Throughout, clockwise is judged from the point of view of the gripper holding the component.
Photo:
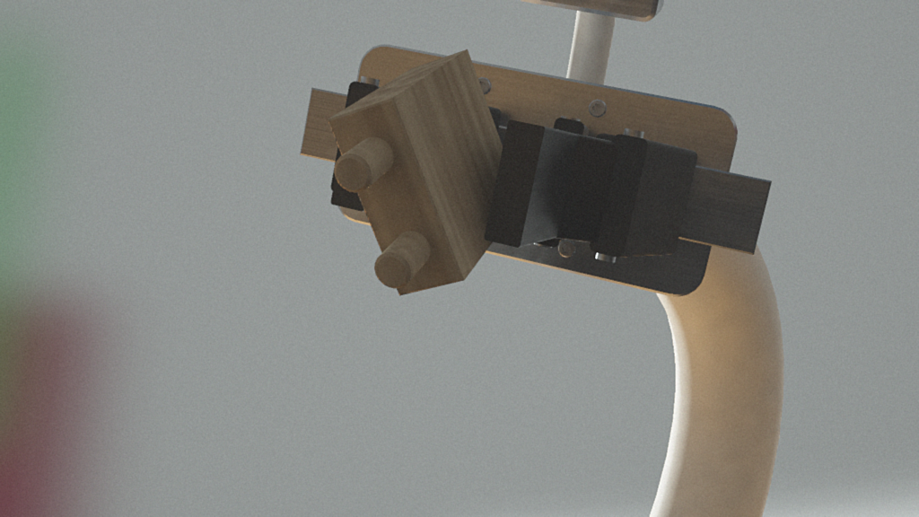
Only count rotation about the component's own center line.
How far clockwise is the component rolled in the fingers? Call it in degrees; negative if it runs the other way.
28

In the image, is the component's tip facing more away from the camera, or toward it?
Toward

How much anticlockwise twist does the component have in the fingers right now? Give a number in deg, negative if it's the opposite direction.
-28
